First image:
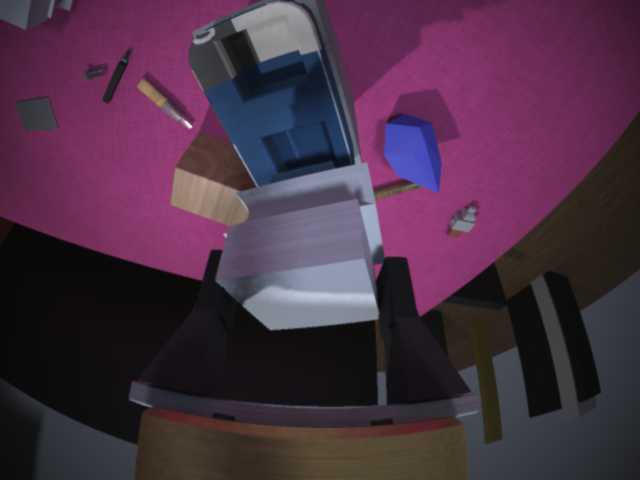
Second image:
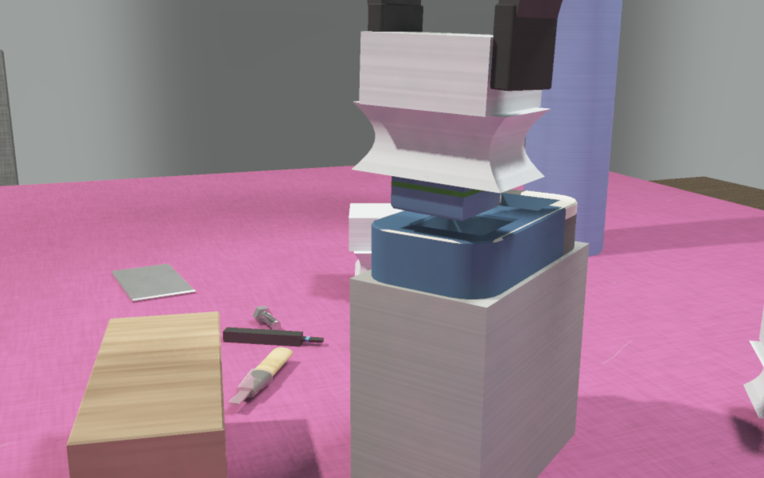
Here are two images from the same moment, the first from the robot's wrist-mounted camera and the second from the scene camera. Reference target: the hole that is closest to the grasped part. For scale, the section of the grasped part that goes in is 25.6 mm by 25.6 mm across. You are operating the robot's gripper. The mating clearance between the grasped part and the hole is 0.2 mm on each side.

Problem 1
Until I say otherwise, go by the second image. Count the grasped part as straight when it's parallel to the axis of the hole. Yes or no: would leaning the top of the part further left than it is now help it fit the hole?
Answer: yes
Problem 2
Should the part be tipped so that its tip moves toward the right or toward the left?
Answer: Its tip should move toward the right.
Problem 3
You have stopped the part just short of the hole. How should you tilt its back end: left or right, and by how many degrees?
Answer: Left, 2°
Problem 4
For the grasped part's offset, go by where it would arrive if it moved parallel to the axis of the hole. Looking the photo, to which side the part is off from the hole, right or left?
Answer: Left
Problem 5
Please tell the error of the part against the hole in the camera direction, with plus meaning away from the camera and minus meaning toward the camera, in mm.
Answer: -11.9 mm
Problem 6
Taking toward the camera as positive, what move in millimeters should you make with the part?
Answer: -11.9 mm
